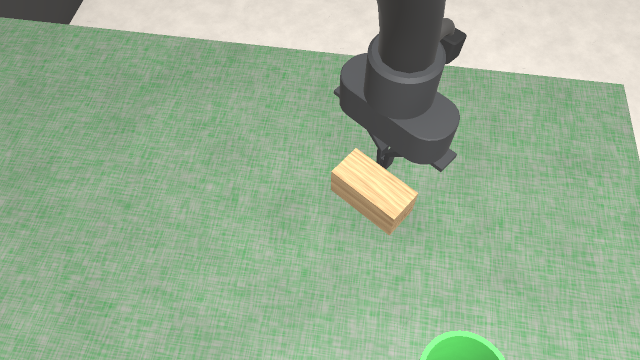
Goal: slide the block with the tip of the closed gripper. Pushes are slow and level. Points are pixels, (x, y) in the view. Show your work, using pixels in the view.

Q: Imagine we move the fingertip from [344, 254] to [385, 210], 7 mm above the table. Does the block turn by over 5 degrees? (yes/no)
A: Center of mass: [372, 191]
Looking along the push, its line passes 20 mm right of the center of mass.
Pushing on the right turns it counterclockwise.
Answer: yes
